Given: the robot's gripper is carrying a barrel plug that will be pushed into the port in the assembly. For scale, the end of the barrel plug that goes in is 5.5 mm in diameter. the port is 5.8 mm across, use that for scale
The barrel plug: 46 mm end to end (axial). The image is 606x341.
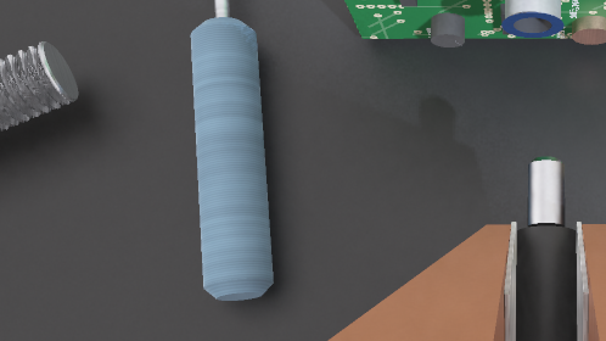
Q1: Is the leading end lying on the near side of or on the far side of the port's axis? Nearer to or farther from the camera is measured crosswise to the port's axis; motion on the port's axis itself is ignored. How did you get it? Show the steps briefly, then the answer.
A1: Leading end at (546, 159), port at (532, 25)
Gap along the axis ≈ 20.4 mm
Pushed straight in, it lands at (546, 32)
Its miss has a component of 7.6 px to the far side
Scale that way ≈ 2.64 px/mm
Offset = 7.6 / 2.64 = 2.9 mm
Answer: far side
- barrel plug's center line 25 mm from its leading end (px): (546, 328)
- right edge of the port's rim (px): (551, 25)
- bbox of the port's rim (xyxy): [513, 17, 551, 32]
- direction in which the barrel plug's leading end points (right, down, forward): [0.00, -0.97, 0.24]
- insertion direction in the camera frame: [0.00, -0.97, 0.24]
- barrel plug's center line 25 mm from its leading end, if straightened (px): (546, 328)
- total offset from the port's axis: 3.5 mm
